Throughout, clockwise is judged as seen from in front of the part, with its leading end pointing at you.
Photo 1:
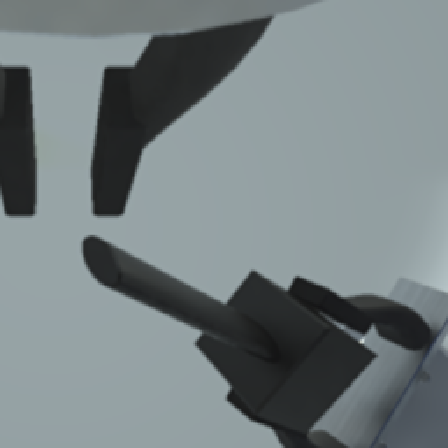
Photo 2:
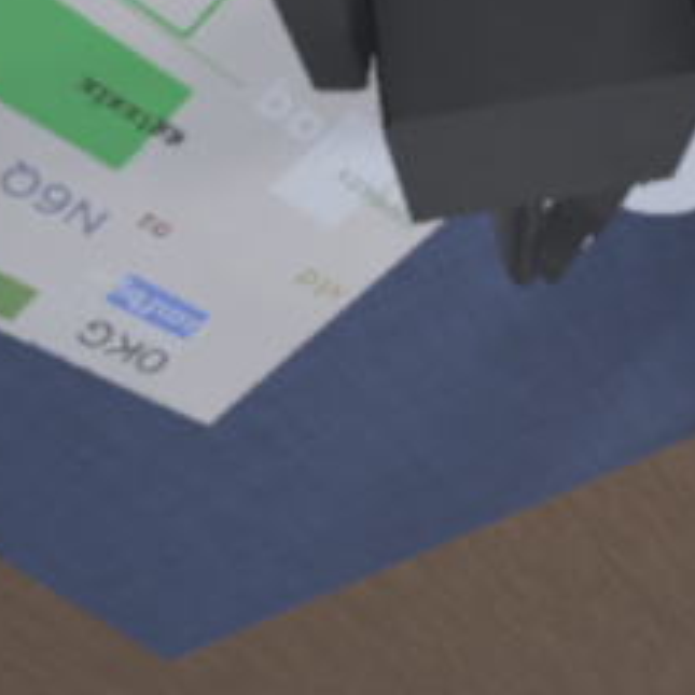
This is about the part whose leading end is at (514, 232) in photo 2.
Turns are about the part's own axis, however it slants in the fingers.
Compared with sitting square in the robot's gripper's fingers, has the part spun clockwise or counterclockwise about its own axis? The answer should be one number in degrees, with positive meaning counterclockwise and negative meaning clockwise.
-11
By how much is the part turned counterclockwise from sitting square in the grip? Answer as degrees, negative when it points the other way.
-11
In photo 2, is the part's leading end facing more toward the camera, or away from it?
away
